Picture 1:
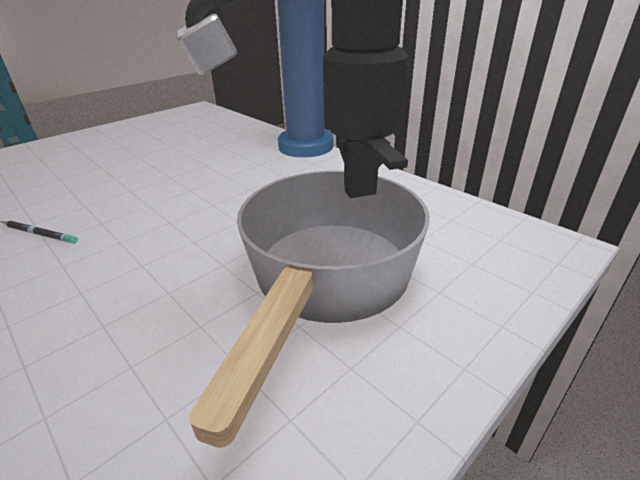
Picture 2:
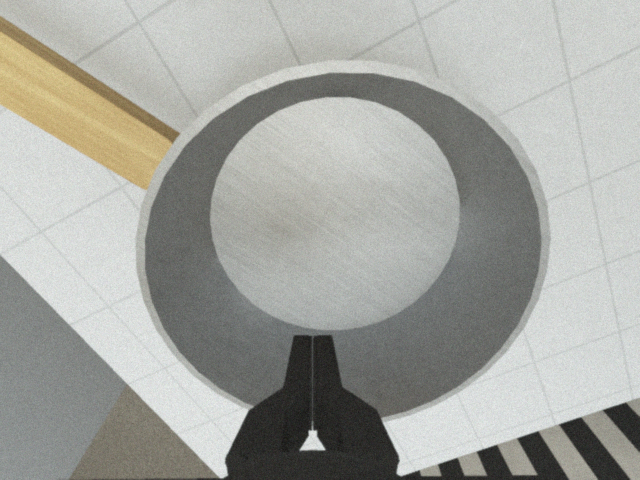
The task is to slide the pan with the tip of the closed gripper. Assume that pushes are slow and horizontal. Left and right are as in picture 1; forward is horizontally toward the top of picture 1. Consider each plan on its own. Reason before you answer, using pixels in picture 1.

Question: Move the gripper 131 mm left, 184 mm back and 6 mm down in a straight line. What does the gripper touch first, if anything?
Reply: Path of the gripper's tip: [360, 192] to [111, 393]
Height above the table: 84 mm to 78 mm
Nothing is in the way.
Answer: Nothing

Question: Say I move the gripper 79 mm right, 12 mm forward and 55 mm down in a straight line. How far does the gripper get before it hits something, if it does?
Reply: Path of the gripper's tip: [360, 192] to [441, 237]
Height above the table: 84 mm to 29 mm
After 51 mm, a finger hits the pan at [420, 218].
Answer: About 51 mm

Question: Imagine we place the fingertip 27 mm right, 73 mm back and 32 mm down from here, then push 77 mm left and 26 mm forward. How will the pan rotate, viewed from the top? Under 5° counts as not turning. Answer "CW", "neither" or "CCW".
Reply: Center of mass: [330, 252]
Path: [404, 276] to [301, 257]
Looking along the push, its line passes 52 mm left of the center of mass.
Pushing on the left turns it clockwise.
Answer: CW

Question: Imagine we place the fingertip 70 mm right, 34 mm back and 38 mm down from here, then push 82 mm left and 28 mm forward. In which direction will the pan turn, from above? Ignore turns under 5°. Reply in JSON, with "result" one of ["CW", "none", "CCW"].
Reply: Center of mass: [330, 252]
Path: [448, 251] to [345, 234]
Looking along the push, its line passes 2 mm left of the center of mass.
That leaves almost no lever to turn it.
Answer: {"result": "none"}
